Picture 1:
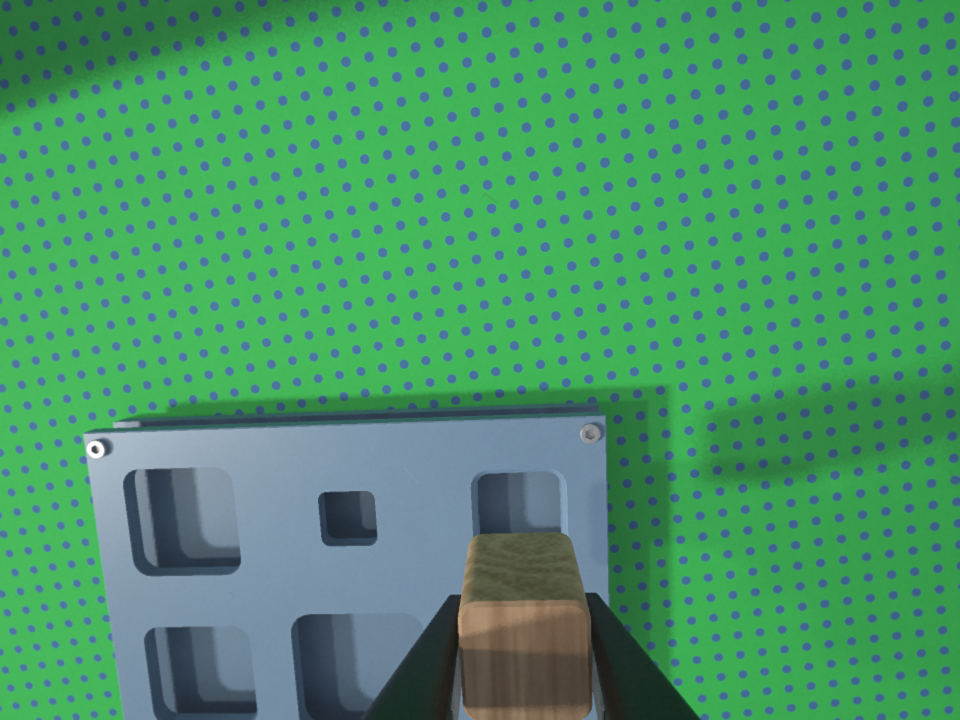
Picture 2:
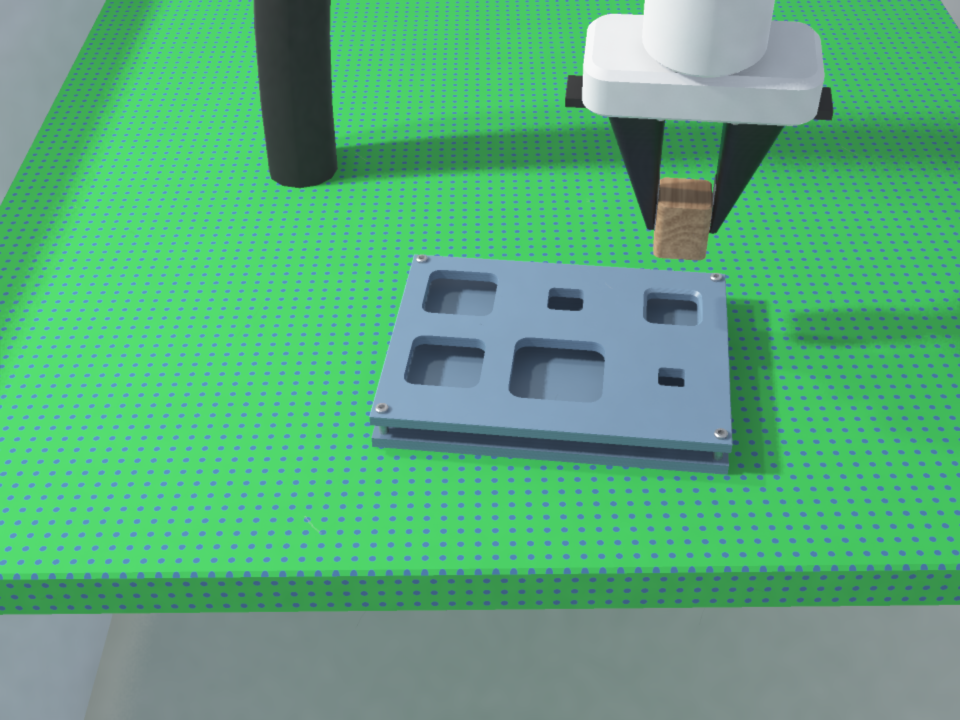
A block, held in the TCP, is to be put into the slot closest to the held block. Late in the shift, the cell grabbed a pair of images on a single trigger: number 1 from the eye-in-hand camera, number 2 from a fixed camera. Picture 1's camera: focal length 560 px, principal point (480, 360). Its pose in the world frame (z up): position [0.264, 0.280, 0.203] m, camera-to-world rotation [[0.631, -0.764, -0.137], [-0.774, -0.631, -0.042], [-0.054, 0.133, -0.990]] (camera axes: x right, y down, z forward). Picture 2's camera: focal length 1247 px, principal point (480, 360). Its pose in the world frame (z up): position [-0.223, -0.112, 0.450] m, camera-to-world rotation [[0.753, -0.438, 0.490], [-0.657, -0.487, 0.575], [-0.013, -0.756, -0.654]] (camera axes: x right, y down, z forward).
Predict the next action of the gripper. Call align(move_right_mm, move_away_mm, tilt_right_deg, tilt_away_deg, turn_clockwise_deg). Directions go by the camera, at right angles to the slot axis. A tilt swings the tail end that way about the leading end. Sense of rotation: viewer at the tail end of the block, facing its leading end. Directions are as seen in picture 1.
align(0.2, -0.4, 0, 0, 0)
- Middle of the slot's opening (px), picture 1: (519, 515)
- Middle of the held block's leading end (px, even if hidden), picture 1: (521, 580)
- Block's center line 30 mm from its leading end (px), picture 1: (525, 654)
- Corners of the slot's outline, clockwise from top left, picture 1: (475, 475), (560, 473), (562, 553), (479, 555)
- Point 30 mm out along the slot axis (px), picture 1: (521, 557)
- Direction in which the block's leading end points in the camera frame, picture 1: [0.05, -0.13, 0.99]
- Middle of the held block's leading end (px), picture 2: (679, 245)
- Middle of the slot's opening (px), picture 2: (672, 306)
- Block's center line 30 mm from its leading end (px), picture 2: (685, 197)
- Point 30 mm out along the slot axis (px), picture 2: (677, 262)
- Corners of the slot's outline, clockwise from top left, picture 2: (647, 289), (698, 292), (698, 324), (646, 320)
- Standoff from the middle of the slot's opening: 41.6 mm
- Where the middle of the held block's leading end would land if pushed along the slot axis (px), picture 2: (672, 306)
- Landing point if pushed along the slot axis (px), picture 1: (519, 516)
